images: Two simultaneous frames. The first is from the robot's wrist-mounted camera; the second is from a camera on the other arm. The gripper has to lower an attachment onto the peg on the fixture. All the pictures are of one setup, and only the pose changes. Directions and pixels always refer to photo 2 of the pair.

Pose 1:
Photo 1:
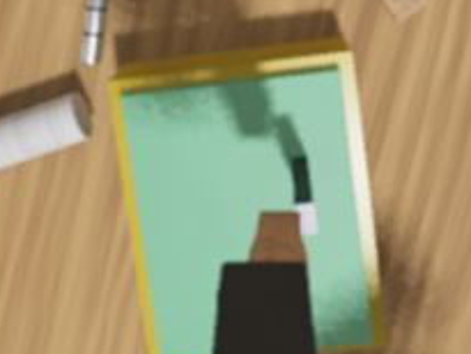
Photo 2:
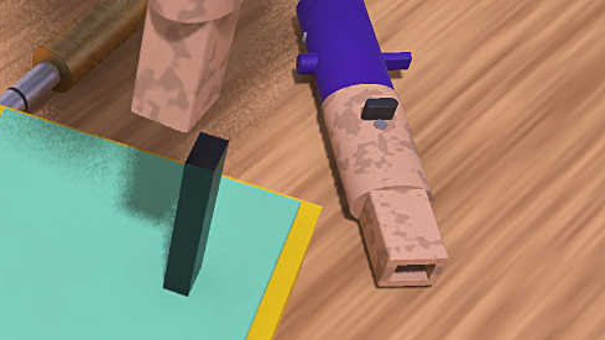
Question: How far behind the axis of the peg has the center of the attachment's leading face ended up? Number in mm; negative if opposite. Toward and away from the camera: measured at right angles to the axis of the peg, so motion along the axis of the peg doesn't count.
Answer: +1.2

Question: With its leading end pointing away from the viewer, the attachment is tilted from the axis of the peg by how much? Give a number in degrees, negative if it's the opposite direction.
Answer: -9

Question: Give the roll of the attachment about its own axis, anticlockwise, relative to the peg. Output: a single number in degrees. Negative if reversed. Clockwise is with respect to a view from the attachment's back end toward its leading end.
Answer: -7

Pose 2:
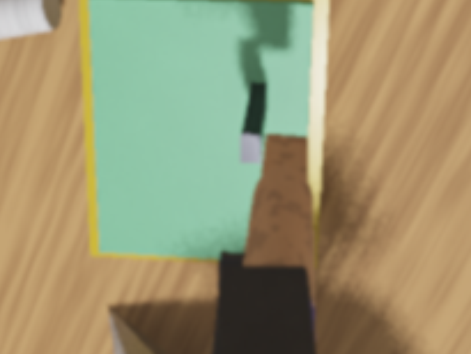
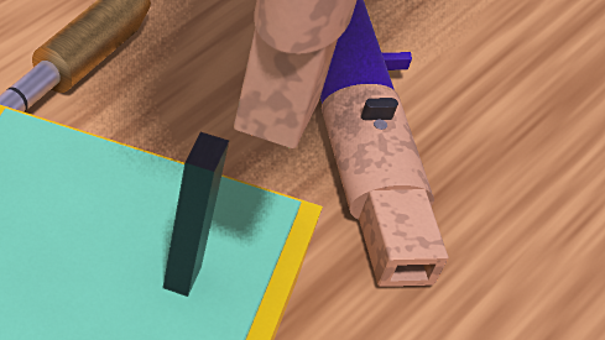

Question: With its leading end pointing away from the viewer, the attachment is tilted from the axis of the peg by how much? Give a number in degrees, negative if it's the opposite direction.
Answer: 0

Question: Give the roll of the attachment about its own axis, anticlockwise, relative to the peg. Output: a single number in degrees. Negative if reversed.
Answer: -2
